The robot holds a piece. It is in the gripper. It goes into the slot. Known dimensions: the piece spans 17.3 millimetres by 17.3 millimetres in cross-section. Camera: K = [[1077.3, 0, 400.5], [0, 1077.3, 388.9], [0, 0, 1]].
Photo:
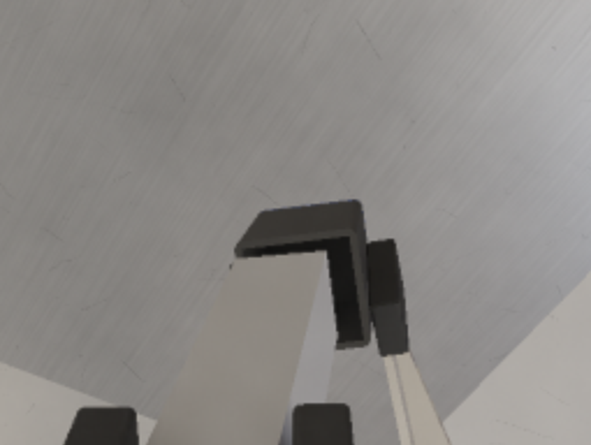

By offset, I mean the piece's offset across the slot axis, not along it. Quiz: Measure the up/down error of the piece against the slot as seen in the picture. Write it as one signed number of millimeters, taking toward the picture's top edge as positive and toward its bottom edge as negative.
+6.8 mm
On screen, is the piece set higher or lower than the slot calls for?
higher
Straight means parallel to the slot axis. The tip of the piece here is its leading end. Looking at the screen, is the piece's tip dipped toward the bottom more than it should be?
No
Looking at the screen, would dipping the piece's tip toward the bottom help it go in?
Yes
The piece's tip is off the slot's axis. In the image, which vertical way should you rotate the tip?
Down
